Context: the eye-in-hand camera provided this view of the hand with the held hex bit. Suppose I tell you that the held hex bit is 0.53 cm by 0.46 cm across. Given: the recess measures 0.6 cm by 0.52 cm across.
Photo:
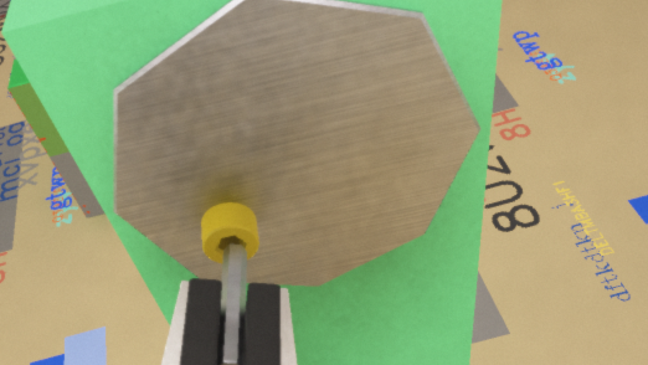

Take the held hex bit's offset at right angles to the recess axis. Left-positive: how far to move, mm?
0.9 mm
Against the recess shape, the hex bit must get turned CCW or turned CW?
CCW
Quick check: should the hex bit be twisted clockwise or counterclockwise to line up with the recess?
counterclockwise
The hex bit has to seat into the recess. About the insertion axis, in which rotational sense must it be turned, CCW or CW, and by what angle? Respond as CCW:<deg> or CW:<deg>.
CCW:17
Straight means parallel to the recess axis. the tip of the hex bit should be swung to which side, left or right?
left
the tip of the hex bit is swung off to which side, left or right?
right
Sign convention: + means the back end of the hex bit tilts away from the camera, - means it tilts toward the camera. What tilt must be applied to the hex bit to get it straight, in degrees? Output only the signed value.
-2
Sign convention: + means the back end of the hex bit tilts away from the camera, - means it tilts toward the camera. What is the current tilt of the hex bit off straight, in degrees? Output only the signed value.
+2
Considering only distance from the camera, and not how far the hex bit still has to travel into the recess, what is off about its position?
It is too far from the camera
